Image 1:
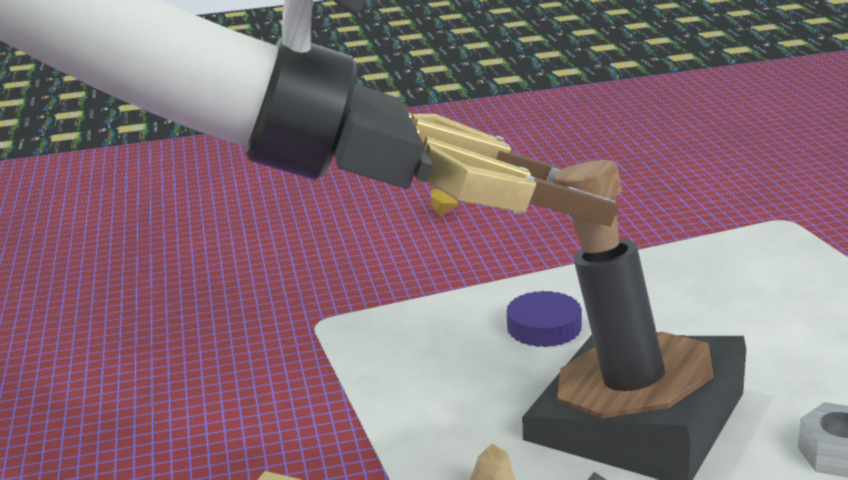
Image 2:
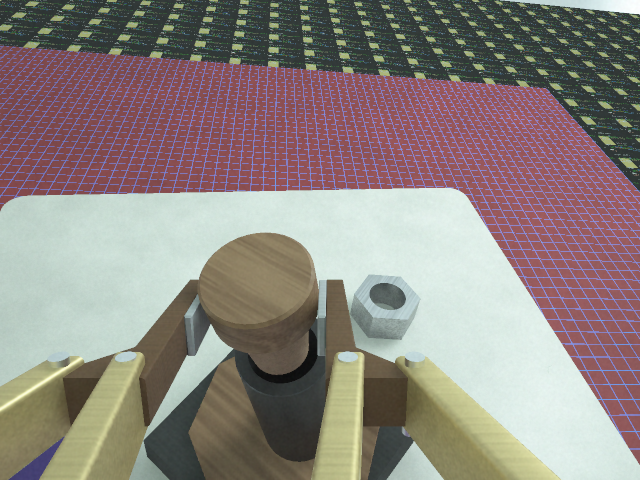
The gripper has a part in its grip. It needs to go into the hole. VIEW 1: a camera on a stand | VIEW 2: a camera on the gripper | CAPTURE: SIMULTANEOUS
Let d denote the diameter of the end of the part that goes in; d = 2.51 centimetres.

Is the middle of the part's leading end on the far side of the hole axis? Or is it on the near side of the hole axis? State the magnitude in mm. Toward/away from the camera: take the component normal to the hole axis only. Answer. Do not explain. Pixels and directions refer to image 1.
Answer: 0 mm

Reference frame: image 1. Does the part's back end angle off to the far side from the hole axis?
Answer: Yes

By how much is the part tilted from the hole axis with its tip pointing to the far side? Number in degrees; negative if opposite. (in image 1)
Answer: -3

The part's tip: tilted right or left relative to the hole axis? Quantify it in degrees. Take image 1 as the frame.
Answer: 1° left
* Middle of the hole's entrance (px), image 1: (605, 252)
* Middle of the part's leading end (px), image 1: (600, 246)
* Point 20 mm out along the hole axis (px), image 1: (597, 219)
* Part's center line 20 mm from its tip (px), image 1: (593, 212)
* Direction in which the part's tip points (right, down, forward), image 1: [0.24, 0.93, 0.26]
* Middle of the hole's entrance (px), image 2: (283, 349)
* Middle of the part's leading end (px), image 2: (280, 348)
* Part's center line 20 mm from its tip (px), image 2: (270, 318)
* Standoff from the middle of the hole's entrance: 4 mm
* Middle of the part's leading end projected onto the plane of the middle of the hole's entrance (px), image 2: (281, 353)
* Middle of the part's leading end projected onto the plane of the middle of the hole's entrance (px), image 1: (602, 252)

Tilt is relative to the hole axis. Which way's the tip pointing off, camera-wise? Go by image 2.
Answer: Toward the camera.

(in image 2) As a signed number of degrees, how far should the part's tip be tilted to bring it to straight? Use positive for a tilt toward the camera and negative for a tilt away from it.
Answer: -2°
